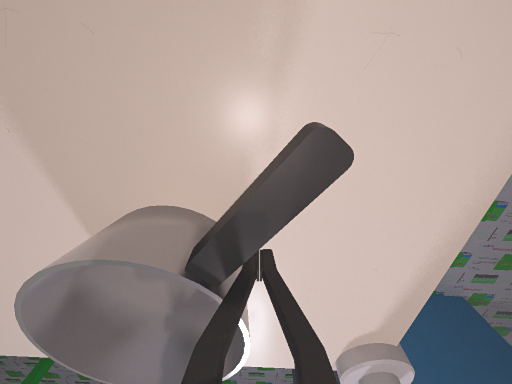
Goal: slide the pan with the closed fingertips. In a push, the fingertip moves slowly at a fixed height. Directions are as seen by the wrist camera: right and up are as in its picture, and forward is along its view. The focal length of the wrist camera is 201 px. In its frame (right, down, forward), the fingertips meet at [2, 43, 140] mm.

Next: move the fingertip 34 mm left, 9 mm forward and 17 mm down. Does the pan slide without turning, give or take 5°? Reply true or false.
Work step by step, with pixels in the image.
The push goes from [259, 254] to [212, 274].
In the image, it goes mostly left.
The center of mass is at [168, 283]. Projected to the push's height, it's at [164, 293].
The push's line passes through the center of mass.
Pushing left, through the center of mass, slides it with almost no turn.
Answer: true

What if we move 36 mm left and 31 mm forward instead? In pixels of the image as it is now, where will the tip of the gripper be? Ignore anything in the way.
[216, 243]

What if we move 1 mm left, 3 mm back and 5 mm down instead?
[257, 263]

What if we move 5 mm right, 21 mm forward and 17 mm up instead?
[264, 224]
